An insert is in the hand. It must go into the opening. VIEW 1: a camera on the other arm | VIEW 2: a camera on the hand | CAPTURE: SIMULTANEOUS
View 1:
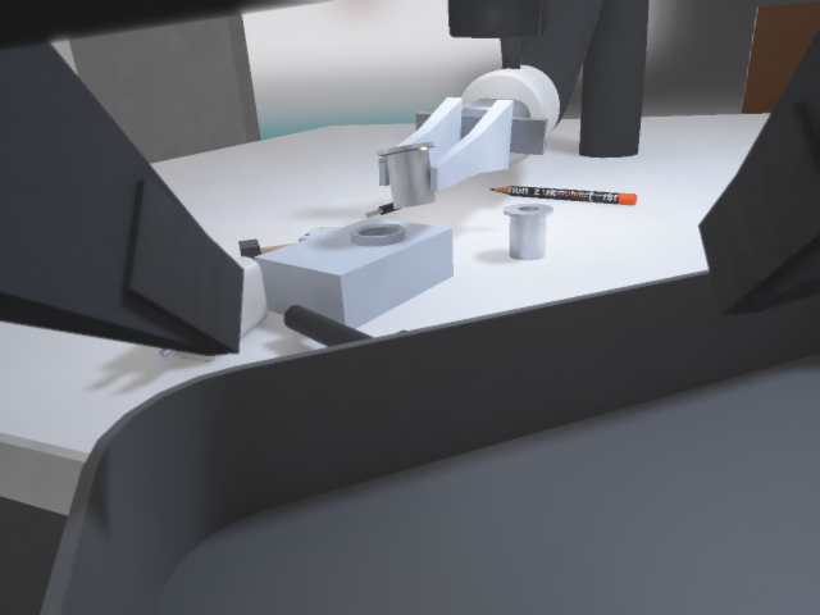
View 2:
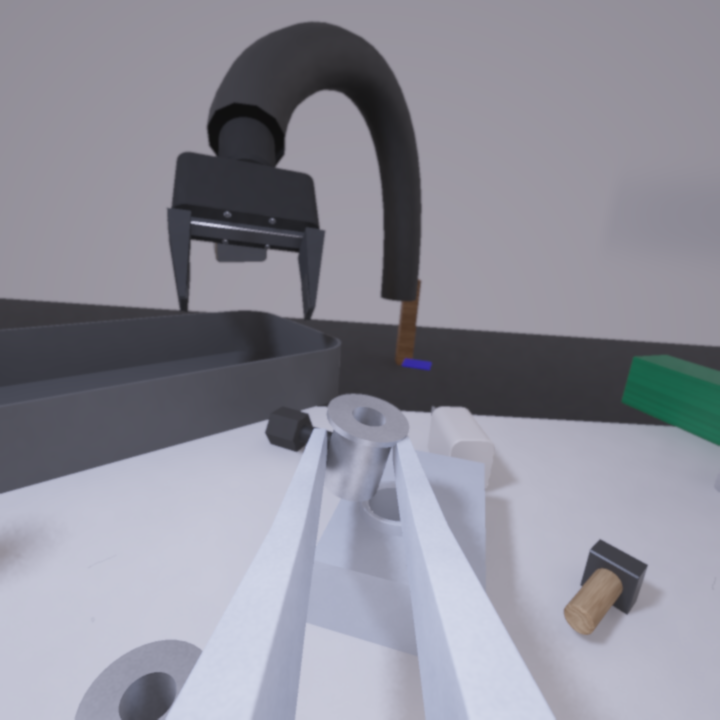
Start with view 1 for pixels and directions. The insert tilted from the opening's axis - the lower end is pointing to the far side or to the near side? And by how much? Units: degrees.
Near side, 10 degrees
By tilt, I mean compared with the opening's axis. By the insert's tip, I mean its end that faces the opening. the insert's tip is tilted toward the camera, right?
yes
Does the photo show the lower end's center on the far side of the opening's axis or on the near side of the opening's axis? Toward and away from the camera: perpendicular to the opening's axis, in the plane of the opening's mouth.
Near side
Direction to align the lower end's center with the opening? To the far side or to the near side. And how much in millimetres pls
Far side, 2.1 mm
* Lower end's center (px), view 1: [415, 205]
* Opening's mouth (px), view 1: [377, 229]
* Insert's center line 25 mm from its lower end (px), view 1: [406, 153]
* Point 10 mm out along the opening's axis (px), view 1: [376, 210]
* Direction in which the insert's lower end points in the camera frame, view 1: [0.16, 0.96, 0.21]
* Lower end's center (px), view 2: [350, 480]
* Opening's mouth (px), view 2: [396, 500]
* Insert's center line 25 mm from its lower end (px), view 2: [366, 424]
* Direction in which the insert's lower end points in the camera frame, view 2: [-0.24, 0.89, 0.39]
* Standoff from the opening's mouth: 11.8 mm
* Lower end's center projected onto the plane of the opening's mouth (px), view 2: [347, 507]
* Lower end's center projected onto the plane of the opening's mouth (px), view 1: [416, 228]
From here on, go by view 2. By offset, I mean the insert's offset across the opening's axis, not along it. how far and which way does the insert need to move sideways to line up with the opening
18.1 mm right
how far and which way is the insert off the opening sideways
18.1 mm left
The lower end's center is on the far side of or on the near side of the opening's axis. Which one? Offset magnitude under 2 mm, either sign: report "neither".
Near side
